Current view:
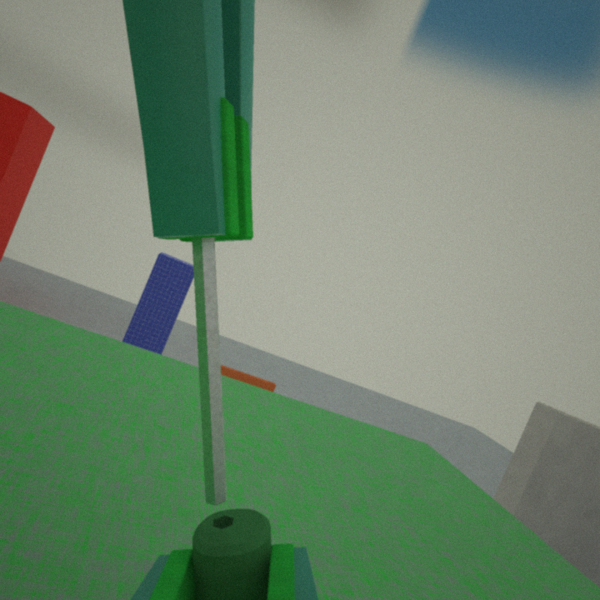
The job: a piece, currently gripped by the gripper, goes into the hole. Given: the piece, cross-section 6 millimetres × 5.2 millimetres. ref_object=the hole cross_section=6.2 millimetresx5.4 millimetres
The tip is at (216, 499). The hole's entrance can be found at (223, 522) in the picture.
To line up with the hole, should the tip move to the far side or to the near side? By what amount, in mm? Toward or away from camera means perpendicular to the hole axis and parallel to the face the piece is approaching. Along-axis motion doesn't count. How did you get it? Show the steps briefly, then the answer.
Tip at (216, 499), hole at (223, 522)
Gap along the axis ≈ 8.3 mm
Pushed straight in, it lands at (218, 530)
Its miss has a component of 7.3 px to the near side
Scale that way ≈ 2.2 px/mm
Offset = 7.3 / 2.2 = 3.3 mm
Answer: Far side, 3.3 mm
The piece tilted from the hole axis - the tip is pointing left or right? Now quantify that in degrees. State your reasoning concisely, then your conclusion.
Tip at (216, 499)
50 mm back along its center line: (206, 309)
If it were straight, that would be at (206, 309)
The difference has a component of 0.9 px right
At about 4.05 px/mm, that's 0.9 / 4.05 = 0.2 mm
Its tail end leans asin(0.2 / 50) = 0° that way
Answer: 0°
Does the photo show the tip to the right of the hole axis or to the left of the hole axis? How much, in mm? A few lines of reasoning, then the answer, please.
Tip at (216, 499), hole at (223, 522)
Gap along the axis ≈ 8.3 mm
Pushed straight in, it lands at (218, 530)
Its miss has a component of 5.4 px left
Scale that way ≈ 3.86 px/mm
Offset = 5.4 / 3.86 = 1.4 mm
Answer: Left, 1.4 mm
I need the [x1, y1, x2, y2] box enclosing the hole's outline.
[212, 515, 233, 528]
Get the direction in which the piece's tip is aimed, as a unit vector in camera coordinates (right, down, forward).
[0.03, 1.00, 0.08]
